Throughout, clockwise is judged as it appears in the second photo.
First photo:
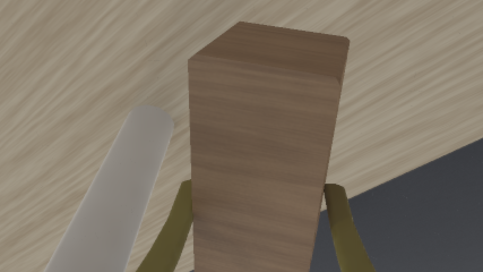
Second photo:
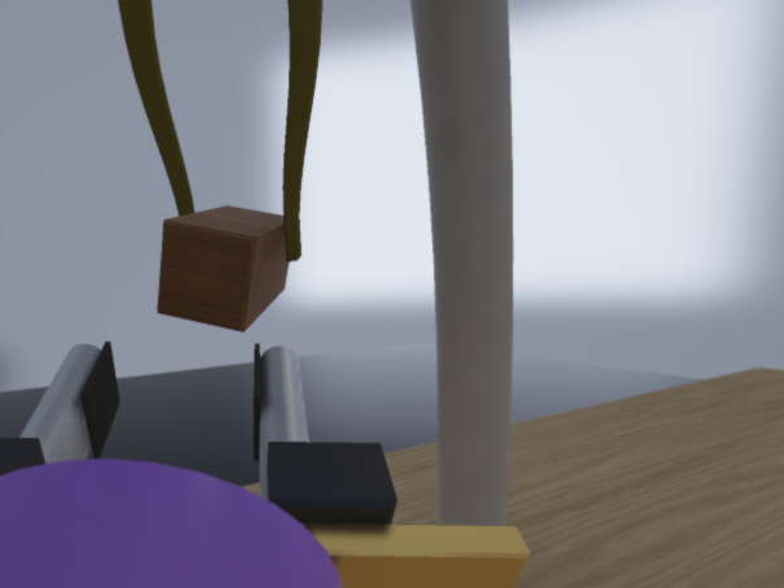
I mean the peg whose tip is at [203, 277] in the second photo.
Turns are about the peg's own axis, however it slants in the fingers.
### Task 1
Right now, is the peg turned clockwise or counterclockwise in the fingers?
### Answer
Clockwise

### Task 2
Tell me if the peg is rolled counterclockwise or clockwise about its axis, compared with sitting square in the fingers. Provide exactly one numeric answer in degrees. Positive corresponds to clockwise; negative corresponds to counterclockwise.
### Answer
13
